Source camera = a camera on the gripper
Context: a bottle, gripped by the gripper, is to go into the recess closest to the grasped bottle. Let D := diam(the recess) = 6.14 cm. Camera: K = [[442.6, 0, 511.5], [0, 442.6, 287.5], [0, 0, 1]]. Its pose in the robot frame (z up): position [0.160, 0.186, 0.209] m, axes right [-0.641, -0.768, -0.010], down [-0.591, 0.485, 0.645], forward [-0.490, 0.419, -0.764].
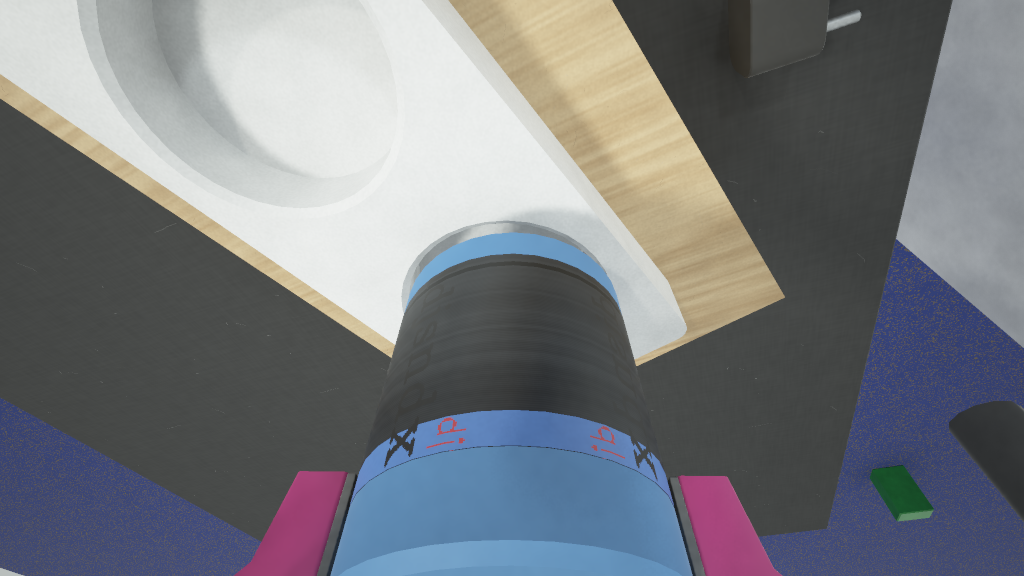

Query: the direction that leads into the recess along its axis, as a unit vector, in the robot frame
[0.00, 0.00, -1.00]
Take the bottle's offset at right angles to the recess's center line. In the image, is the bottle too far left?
No
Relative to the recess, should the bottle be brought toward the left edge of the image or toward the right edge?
It should be brought toward the left edge.
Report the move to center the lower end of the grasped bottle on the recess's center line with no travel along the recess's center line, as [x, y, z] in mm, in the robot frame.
[-7.0, 8.4, 0.0]
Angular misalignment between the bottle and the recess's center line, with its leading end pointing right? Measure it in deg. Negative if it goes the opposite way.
0
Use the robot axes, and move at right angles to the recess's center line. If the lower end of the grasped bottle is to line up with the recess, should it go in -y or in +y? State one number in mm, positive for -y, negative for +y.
-8.4
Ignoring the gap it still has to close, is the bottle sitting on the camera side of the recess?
Yes
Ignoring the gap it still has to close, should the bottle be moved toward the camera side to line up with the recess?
No
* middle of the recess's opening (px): (507, 310)
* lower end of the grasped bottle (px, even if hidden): (513, 315)
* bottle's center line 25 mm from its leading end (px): (512, 390)
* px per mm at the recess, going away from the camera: 2.3
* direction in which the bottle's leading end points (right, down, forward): [0.01, -0.64, 0.77]
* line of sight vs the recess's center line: 43°
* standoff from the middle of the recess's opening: 13.5 mm
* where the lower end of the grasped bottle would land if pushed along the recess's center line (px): (513, 284)
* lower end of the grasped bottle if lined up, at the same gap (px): (506, 342)
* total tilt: 0°
